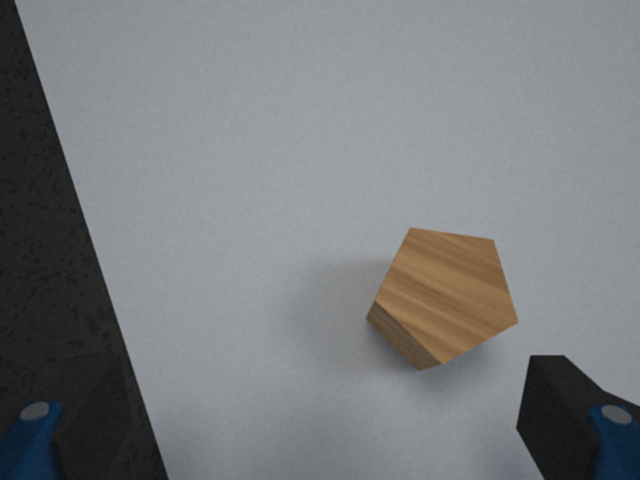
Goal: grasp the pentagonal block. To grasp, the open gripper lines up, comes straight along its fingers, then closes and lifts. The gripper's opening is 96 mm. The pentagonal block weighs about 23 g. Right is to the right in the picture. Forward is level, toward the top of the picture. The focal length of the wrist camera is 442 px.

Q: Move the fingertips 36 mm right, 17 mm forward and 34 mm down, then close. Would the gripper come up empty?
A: No
